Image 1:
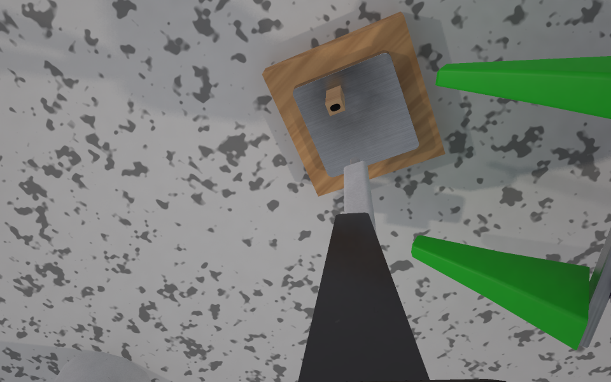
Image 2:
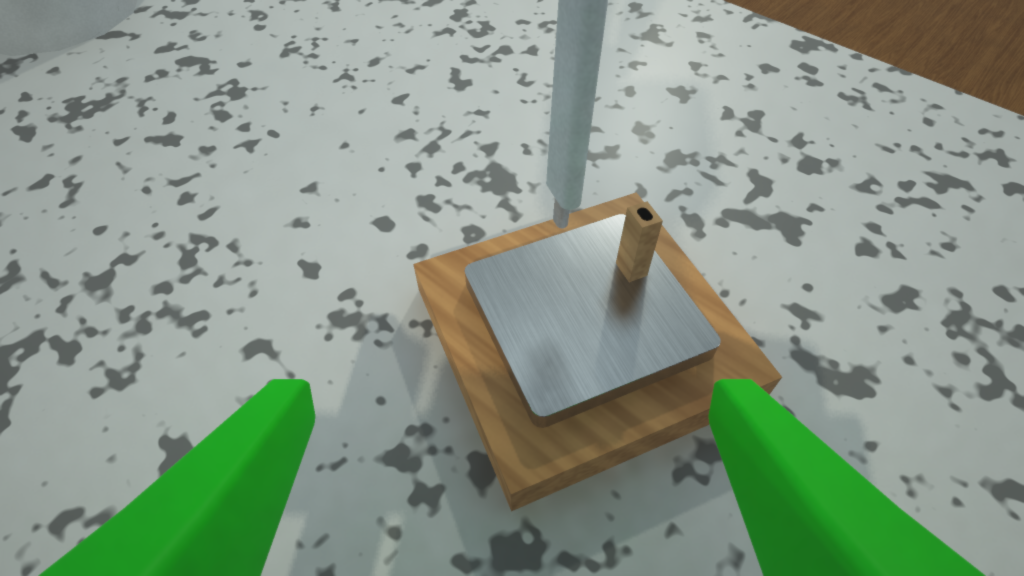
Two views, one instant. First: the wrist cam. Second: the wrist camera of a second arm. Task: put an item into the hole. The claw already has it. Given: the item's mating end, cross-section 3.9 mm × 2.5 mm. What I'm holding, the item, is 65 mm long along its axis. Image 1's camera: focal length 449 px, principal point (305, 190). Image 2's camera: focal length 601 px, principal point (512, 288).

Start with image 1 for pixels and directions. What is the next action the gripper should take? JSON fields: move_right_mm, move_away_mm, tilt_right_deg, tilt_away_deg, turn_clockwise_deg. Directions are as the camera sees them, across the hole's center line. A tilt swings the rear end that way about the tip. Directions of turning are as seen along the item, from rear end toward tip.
{"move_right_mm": -6.9, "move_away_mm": -20.3, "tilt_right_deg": 0, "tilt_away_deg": 1, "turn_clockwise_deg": 0}
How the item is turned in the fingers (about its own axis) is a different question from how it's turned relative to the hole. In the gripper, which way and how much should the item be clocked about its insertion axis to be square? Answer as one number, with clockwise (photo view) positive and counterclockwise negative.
16°
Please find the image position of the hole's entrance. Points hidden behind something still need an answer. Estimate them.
(335, 107)
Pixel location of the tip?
(354, 159)
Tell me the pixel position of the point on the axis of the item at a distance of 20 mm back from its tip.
(356, 181)
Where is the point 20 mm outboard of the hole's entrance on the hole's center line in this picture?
(335, 124)
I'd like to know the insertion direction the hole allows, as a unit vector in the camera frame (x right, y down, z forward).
[0.06, -0.48, 0.88]
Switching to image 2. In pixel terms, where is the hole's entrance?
(644, 214)
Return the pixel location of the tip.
(560, 222)
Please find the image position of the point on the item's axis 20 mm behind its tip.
(568, 144)
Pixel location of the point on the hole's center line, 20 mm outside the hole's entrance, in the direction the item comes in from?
(662, 142)
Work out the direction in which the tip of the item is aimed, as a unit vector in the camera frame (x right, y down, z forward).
[0.00, 0.61, 0.80]
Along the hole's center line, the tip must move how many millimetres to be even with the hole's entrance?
6.8 mm
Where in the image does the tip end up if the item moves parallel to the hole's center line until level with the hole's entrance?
(558, 244)
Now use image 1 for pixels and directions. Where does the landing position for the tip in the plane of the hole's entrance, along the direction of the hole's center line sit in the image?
(354, 152)
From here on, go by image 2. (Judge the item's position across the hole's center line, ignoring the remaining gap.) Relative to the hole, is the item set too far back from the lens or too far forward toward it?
Too far forward toward the lens, 12.7 mm.
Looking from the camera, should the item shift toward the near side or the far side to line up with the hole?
Far side
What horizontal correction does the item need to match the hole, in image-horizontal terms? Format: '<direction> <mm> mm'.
right 17.3 mm
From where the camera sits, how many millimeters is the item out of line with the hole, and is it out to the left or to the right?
17.3 mm, to the left
